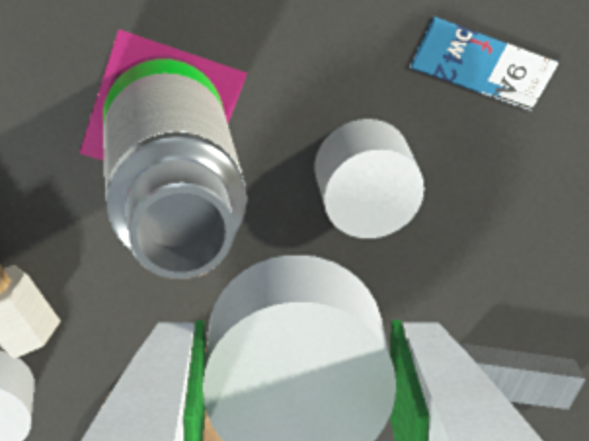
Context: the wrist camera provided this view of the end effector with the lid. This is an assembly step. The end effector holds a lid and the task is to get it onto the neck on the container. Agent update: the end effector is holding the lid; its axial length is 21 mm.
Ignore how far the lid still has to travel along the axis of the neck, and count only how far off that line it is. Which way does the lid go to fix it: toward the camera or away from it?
Away from the camera, 14.4 mm.
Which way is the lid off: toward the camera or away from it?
Toward the camera, 14.4 mm.
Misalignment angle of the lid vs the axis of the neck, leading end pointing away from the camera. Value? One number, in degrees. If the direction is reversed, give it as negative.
9.5
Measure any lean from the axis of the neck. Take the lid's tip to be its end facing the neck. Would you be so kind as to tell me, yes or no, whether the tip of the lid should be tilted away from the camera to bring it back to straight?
No
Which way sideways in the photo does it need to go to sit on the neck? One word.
left
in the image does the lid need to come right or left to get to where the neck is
left
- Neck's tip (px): (181, 233)
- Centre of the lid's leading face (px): (295, 336)
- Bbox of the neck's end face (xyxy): [130, 186, 233, 278]
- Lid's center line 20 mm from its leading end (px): (299, 387)
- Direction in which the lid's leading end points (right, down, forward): [0.00, -0.44, 0.90]
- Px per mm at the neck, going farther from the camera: 3.6
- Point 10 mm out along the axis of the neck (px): (184, 252)
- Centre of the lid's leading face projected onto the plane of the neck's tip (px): (243, 164)
